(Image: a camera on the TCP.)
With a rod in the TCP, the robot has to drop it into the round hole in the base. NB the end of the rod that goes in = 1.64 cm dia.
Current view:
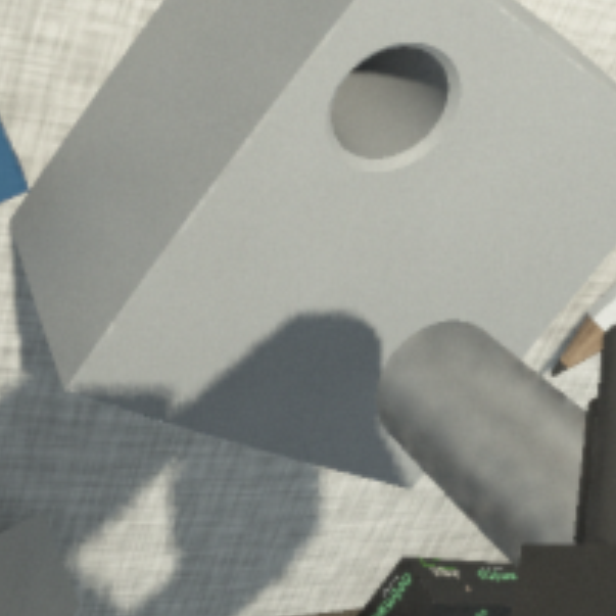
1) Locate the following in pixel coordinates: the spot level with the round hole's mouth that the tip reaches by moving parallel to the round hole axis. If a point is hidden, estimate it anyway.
(332, 233)
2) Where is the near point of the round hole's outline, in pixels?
(366, 66)
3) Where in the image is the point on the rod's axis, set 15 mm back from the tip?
(497, 438)
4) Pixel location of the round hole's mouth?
(394, 108)
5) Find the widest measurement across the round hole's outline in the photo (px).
129
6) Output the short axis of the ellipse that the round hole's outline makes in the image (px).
98
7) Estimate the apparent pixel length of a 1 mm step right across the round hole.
7.8
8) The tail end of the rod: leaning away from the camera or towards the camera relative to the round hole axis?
towards
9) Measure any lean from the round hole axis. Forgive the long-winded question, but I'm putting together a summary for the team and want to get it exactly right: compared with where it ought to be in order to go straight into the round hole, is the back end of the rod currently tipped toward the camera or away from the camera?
Toward
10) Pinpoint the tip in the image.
(433, 378)
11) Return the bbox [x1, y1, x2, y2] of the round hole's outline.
[335, 51, 452, 164]
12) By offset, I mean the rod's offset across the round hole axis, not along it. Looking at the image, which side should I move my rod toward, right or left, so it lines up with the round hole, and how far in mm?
Right, 16.3 mm
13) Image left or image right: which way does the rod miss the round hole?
Image left
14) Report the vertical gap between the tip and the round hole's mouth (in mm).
29.5
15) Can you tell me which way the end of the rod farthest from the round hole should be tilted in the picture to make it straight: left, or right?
Left
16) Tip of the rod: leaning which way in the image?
Left
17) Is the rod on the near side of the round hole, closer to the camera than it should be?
No
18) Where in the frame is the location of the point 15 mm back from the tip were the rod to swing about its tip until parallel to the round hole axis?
(497, 466)
